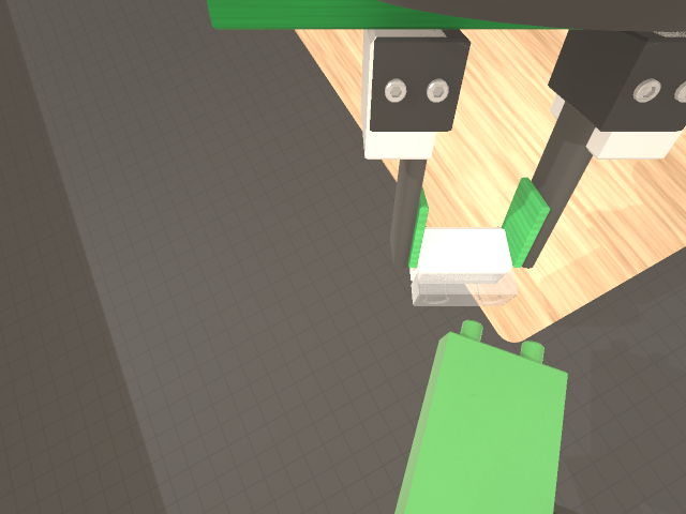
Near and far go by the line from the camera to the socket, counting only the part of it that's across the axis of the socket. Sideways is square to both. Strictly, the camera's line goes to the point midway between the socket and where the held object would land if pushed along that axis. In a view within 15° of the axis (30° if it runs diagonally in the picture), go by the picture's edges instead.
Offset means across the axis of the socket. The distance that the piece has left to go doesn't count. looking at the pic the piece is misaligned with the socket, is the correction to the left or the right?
to the left

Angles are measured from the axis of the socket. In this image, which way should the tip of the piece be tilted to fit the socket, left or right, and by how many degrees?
Left, 19 degrees

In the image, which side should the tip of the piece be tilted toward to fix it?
Left

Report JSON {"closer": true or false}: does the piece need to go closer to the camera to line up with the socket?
{"closer": false}

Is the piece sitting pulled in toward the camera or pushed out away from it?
Pulled in toward the camera, 3.1 mm.
